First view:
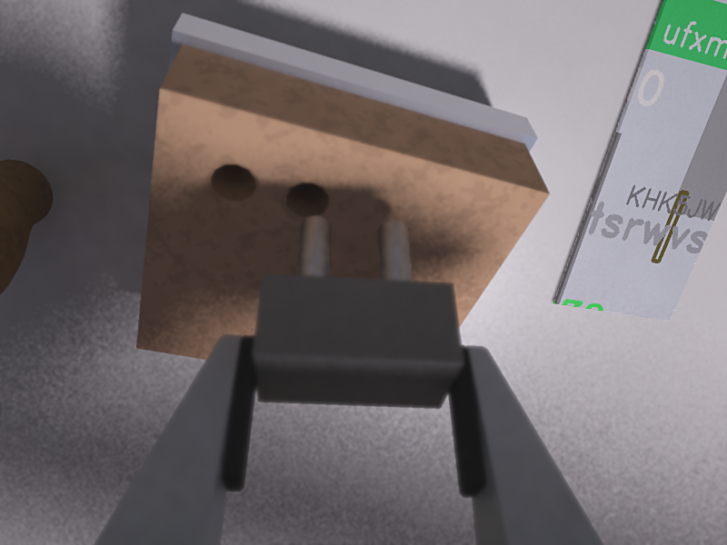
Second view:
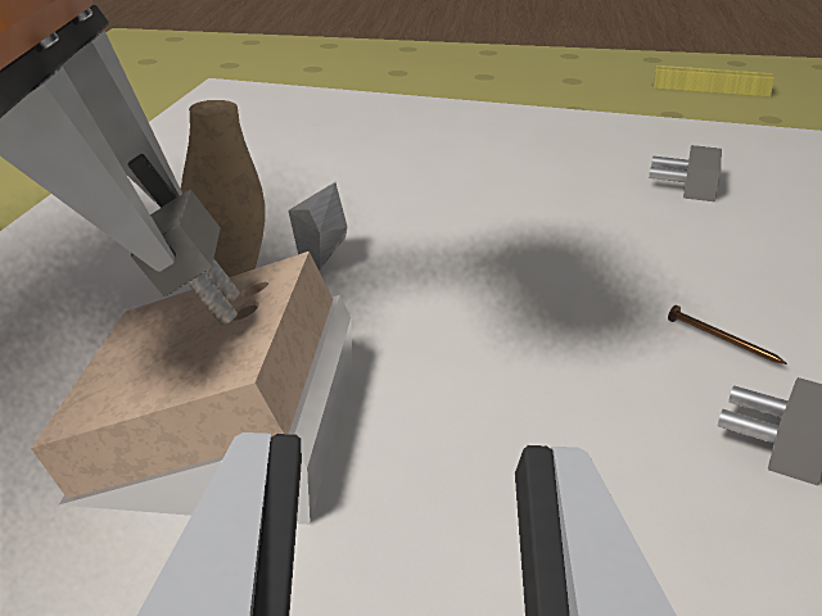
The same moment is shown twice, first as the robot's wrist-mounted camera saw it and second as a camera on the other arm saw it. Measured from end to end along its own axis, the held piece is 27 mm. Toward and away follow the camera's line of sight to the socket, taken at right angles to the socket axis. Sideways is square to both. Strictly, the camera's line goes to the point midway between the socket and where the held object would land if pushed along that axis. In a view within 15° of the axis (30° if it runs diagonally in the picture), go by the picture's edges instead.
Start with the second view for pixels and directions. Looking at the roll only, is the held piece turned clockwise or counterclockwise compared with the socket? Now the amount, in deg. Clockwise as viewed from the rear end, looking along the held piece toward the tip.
Counterclockwise, 13°
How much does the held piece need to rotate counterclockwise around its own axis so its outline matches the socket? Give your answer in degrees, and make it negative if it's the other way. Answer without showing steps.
-13
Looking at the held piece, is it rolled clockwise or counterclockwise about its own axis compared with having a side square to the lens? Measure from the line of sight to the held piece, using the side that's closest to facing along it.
Clockwise
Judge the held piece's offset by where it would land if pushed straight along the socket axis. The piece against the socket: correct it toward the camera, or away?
away
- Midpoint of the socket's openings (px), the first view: (270, 194)
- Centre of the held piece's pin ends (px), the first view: (354, 228)
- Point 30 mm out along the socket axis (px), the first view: (250, 342)
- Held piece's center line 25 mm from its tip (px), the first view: (354, 374)
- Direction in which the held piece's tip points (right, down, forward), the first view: [0.00, -0.79, 0.62]
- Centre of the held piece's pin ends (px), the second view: (230, 307)
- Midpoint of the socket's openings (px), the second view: (249, 298)
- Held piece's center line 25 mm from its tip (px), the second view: (165, 225)
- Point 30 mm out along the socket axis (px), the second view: (193, 196)
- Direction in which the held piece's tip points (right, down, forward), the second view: [0.52, 0.75, 0.41]
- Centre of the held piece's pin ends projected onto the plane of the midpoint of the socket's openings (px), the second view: (240, 325)
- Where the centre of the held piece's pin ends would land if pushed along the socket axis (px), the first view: (353, 208)
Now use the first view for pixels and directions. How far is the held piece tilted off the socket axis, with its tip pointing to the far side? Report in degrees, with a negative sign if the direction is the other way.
-9
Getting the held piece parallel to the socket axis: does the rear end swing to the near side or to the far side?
Near side
